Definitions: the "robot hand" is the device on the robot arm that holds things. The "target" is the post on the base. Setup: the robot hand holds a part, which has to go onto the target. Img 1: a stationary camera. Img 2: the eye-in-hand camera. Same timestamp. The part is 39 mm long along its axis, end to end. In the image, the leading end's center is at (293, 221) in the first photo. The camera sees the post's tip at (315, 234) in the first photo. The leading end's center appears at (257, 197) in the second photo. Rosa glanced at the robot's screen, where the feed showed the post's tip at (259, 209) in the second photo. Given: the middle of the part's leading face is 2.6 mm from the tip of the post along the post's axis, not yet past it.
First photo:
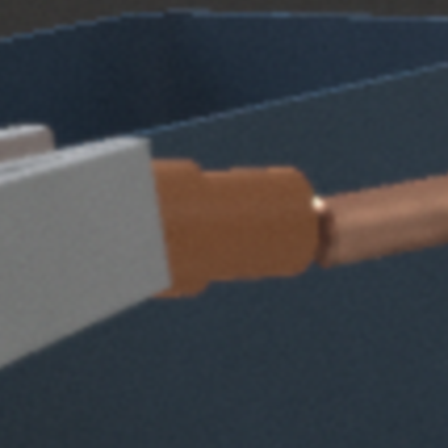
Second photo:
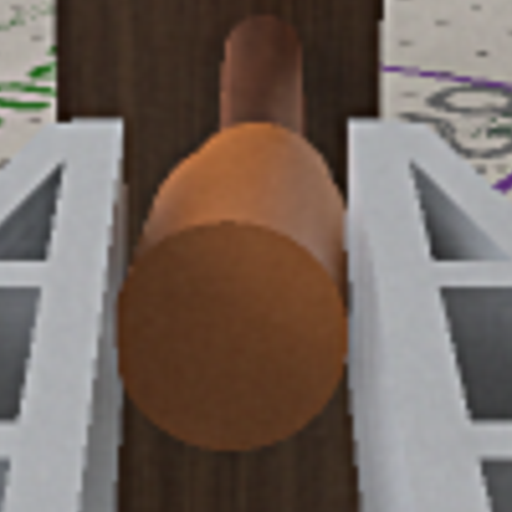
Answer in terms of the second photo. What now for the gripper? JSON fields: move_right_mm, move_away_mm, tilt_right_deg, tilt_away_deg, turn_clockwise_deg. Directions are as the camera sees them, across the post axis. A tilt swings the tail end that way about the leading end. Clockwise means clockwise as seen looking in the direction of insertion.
{"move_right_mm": 0.2, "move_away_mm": 1.9, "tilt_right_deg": 2, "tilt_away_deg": 6, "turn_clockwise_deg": 0}

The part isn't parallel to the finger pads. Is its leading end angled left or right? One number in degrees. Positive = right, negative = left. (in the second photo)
+4
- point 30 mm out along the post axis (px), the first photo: (76, 280)
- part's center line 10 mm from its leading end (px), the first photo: (212, 226)
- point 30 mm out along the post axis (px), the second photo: (255, 357)
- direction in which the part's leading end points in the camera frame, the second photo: [0.06, -0.20, 0.98]
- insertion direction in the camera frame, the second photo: [0.03, -0.29, 0.96]
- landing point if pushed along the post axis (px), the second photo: (258, 186)
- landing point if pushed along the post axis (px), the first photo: (313, 217)

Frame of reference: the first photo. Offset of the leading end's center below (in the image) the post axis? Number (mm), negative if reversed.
-1.9

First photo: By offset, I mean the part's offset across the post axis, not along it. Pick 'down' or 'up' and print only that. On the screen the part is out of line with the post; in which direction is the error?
up
